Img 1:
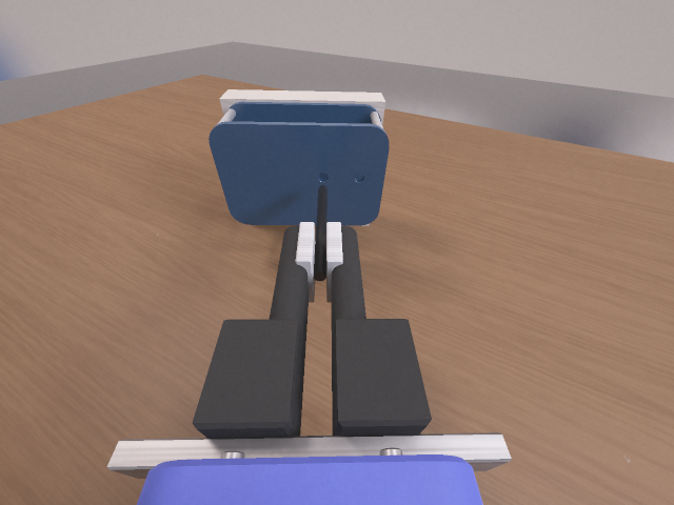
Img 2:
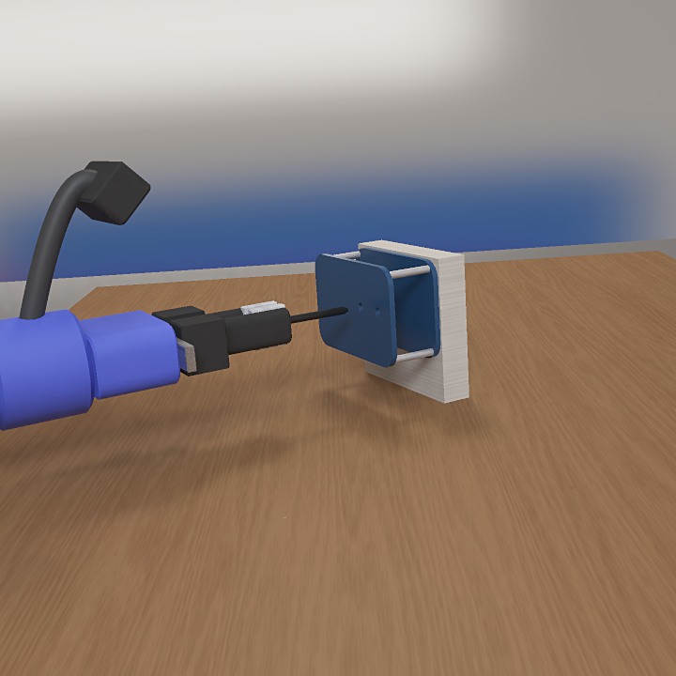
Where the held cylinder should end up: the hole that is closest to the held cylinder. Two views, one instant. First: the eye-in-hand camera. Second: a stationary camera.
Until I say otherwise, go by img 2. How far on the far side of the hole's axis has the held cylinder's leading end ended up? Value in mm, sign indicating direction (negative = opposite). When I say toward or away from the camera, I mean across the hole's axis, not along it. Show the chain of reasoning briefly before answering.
Img 2: tip at (347, 309), hole at (360, 307)
Img 1: tip at (323, 186), hole at (323, 177)
Let g be the gap along the axis, d the offset away from img 2's camera, and s the offset downward in img 2
s ≈ 0.0 mm
In img 2 it looks 9.3 mm out along the axis: 0.87 g + 0.49 d = 9.3
In img 1 it looks 0.0 mm across the axis (right is positive): -0.96 d + 0.28 s = 0.0
Solving: g = 10.7 mm, d = 0.0 mm
Final answer: 0.0
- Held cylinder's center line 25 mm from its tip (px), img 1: (322, 211)
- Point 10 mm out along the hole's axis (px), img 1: (323, 186)
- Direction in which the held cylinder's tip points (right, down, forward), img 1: [-0.02, -0.70, 0.71]
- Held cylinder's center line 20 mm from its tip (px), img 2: (321, 314)
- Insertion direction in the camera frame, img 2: [0.87, -0.17, 0.46]
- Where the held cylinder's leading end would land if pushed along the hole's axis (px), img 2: (360, 307)
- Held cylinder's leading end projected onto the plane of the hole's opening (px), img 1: (323, 177)
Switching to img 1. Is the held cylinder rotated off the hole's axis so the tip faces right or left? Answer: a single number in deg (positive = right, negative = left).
0
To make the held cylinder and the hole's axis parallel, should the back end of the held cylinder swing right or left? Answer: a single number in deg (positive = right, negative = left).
0
